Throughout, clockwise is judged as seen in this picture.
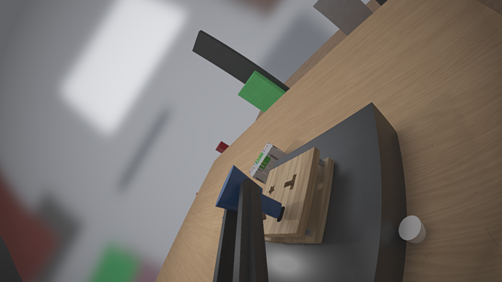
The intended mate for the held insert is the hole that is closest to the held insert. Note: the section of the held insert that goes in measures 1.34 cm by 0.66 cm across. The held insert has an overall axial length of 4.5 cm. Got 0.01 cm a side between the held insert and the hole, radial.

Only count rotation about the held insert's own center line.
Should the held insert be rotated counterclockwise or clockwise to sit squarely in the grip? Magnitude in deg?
counterclockwise, 29.3 deg
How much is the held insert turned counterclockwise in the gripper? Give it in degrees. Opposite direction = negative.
-29.3
